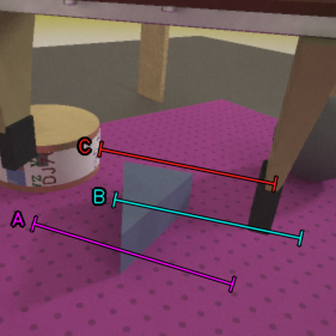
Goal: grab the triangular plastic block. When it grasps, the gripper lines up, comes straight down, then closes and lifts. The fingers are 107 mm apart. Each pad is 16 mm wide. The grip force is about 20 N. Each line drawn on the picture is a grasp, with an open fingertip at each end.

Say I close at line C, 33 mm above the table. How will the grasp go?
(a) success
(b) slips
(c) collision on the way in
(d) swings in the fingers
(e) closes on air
e
